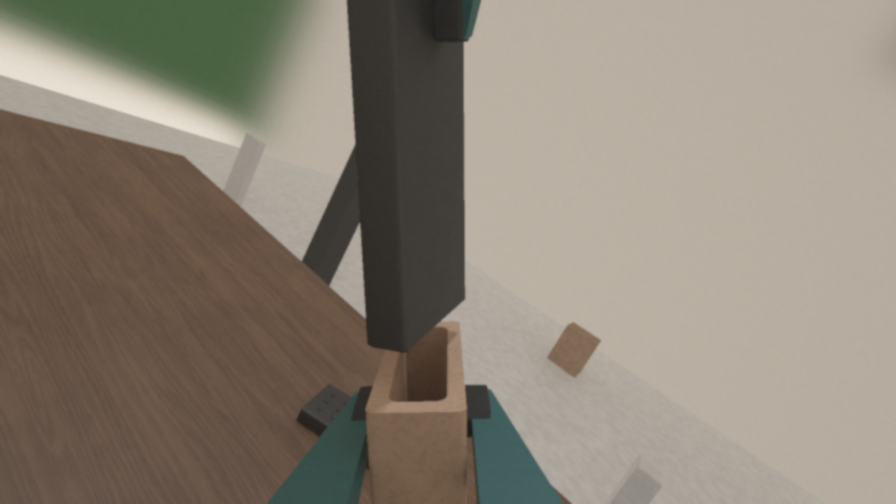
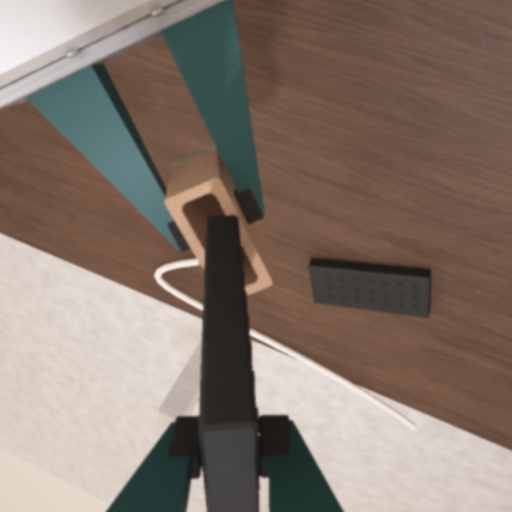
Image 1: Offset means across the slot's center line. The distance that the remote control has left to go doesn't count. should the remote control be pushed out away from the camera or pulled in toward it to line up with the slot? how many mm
pulled in toward the camera, 2.9 mm
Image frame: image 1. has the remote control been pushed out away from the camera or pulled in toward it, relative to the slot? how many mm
pushed out away from the camera, 2.9 mm
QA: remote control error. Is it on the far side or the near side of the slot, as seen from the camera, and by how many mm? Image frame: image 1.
Far side, 2.9 mm
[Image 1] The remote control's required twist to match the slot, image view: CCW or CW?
CCW
